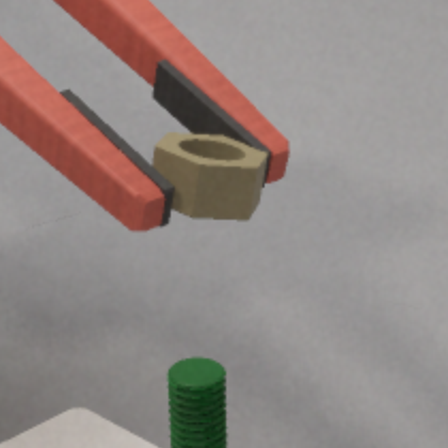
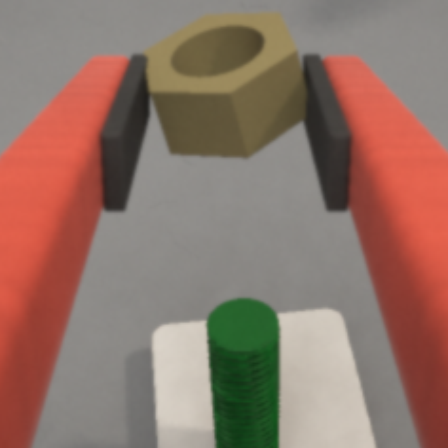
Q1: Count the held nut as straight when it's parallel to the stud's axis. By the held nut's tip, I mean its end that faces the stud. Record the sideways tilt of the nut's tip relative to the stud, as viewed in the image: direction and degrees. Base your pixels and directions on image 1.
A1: Left, 10°
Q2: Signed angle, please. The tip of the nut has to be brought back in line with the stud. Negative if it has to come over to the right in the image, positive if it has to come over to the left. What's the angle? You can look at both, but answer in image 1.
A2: -10°
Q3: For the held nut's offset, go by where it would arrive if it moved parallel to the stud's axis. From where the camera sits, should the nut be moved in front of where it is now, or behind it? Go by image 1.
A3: behind
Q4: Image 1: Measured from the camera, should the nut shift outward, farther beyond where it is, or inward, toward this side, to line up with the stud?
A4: Outward
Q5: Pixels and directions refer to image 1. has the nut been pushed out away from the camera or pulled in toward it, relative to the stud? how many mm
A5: pulled in toward the camera, 3.0 mm
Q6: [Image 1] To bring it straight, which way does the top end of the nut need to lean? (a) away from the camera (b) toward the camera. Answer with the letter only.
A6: b
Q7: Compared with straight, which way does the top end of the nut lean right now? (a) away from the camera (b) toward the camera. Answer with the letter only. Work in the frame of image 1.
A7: a
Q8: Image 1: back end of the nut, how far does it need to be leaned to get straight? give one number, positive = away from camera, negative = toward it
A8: -6°
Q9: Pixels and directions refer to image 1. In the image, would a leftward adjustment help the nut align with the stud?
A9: Yes
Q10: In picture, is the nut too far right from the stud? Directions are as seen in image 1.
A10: Yes
